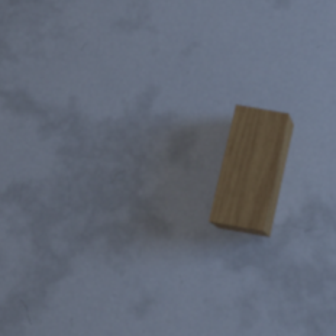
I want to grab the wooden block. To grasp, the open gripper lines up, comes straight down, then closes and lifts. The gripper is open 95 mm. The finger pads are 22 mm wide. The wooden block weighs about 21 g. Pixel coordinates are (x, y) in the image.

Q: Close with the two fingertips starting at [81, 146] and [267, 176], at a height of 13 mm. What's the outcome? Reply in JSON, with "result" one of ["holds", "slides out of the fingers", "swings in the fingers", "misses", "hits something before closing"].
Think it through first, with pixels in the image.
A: Way in: a finger hits the wooden block at [279, 158].
Answer: {"result": "hits something before closing"}
